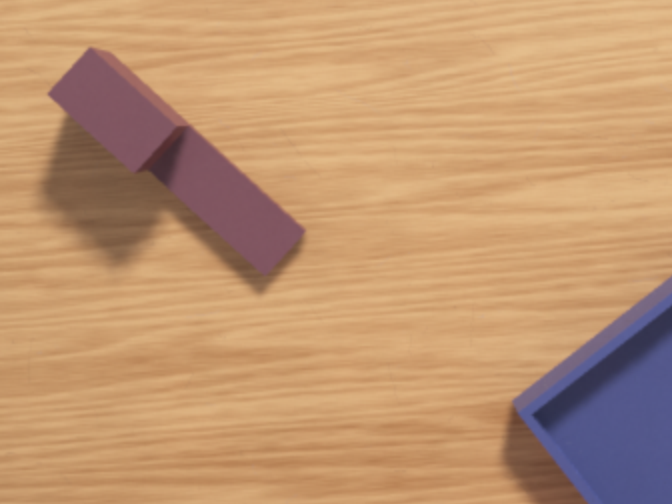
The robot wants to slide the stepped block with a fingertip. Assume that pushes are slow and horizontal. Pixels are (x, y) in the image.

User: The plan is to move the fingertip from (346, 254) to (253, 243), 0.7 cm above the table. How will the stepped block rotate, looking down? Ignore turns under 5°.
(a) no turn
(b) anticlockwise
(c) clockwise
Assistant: c
